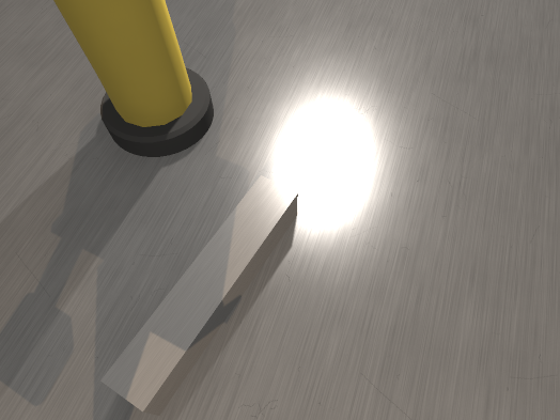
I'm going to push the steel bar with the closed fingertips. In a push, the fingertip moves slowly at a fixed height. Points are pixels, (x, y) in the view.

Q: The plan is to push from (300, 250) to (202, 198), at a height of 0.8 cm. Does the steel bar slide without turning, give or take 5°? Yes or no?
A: No
